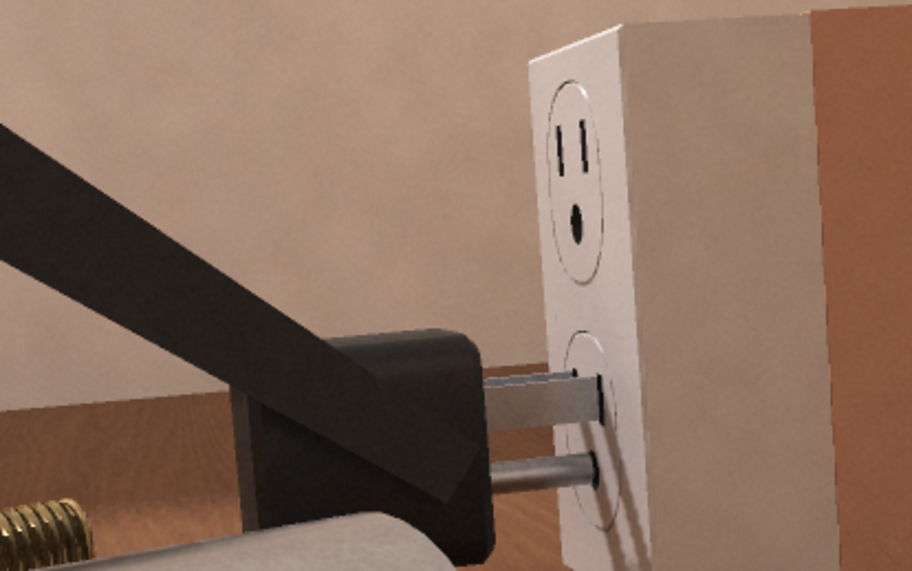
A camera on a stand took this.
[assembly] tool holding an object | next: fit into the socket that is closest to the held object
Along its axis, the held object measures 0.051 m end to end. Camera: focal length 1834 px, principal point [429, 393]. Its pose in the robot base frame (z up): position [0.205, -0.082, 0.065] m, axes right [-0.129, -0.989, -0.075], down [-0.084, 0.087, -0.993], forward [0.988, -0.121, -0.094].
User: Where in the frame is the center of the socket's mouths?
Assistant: [590, 431]

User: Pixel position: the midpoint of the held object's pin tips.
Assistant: [588, 428]

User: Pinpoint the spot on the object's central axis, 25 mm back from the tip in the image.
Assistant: [424, 446]

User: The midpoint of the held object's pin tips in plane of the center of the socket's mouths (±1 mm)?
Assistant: Yes

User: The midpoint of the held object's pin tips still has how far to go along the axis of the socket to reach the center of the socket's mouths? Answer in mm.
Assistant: 0.2 mm

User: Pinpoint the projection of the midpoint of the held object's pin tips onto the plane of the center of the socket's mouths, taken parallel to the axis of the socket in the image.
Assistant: [590, 428]

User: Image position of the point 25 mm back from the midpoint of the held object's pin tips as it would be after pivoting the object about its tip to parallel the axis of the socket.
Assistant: [424, 445]

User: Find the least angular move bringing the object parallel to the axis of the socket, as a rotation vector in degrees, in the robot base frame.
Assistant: [0, 0, 0]

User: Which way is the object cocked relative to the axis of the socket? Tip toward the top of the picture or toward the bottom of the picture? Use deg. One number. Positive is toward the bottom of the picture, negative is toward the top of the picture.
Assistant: 0

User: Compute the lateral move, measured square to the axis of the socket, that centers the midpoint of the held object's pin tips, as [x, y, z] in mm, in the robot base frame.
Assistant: [-0.2, 0.0, -0.3]

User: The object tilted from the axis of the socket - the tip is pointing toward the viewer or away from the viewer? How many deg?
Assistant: 0°

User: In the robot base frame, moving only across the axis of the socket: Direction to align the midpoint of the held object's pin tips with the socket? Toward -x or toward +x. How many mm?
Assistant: 0.2 mm -x

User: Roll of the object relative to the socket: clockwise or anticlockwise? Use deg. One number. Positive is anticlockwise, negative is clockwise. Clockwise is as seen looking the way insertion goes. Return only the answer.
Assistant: 0

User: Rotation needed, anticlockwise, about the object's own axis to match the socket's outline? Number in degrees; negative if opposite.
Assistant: 0

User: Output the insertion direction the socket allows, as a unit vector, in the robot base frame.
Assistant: [0.07, -1.00, 0.00]

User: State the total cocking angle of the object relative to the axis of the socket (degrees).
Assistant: 1

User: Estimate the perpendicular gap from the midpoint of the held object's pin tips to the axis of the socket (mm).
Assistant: 0.4
